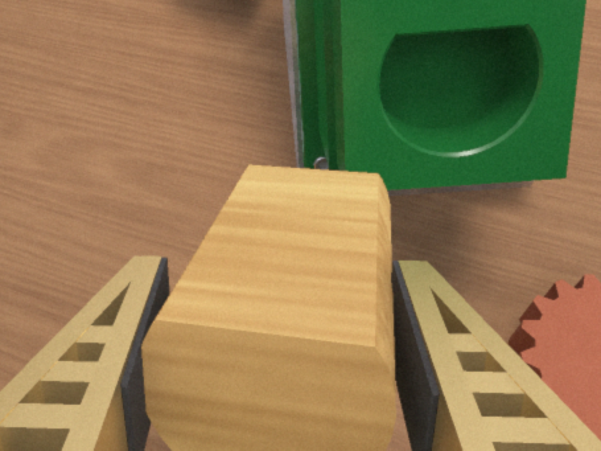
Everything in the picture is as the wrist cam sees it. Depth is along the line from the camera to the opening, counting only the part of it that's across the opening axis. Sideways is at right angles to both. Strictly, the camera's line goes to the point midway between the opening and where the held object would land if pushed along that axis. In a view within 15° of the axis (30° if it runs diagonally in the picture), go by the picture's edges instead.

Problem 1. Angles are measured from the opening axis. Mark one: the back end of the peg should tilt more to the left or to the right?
right
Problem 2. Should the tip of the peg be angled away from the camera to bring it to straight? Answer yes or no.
no
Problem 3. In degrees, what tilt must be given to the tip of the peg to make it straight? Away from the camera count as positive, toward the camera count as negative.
-8°
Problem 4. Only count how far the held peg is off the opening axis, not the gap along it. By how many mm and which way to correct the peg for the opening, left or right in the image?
37 mm right
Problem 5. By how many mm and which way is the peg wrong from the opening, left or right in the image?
37 mm left
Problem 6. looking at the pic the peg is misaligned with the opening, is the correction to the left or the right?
to the right
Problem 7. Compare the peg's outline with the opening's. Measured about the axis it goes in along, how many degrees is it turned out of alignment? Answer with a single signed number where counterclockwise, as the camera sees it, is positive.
-4 degrees
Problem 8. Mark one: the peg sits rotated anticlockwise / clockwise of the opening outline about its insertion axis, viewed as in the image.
clockwise
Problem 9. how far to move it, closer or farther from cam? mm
closer, 1 mm
